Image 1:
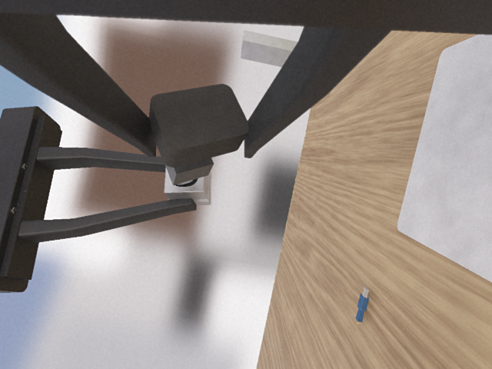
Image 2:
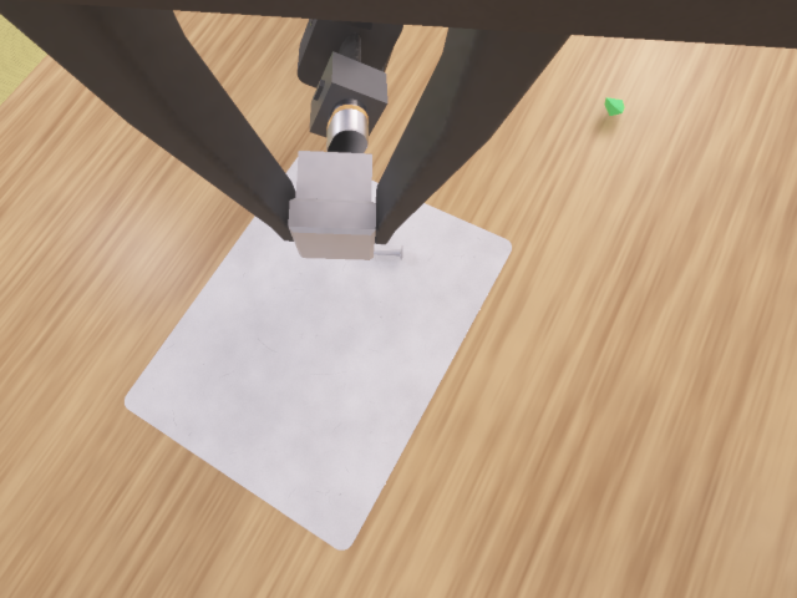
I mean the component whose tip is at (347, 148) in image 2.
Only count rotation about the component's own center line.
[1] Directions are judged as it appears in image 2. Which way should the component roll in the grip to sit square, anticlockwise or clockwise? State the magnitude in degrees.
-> 23.3° anticlockwise
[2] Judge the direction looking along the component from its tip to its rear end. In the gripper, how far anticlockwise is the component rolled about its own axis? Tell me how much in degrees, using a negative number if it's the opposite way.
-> -23.3
